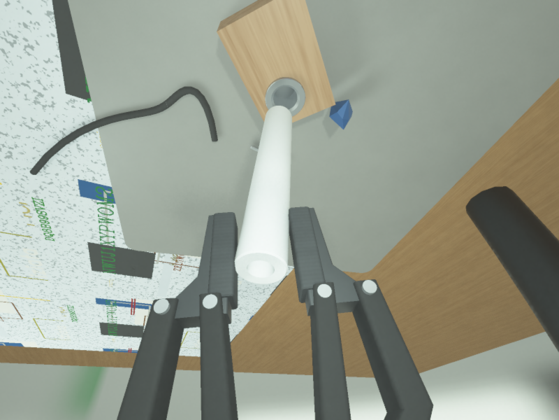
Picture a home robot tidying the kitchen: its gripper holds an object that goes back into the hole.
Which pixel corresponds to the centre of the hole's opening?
(285, 99)
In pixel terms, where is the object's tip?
(278, 119)
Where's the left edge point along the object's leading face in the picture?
(265, 120)
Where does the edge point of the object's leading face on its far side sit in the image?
(280, 131)
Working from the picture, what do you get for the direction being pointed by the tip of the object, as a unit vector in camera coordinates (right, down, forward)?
[0.05, -0.66, 0.75]
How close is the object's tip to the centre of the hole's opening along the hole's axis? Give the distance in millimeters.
39.6 mm
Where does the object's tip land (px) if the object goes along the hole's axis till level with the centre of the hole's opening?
(276, 95)
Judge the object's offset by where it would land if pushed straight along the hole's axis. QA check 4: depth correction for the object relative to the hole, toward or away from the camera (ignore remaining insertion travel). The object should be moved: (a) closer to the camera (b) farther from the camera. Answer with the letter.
b
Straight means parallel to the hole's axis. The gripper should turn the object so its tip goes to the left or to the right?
So the tip goes to the left.
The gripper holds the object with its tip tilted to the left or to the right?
The tip is tilted to the right.
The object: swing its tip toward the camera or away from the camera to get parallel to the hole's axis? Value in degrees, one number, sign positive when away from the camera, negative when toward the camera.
-7
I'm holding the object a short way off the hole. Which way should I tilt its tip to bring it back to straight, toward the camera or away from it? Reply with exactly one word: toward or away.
toward
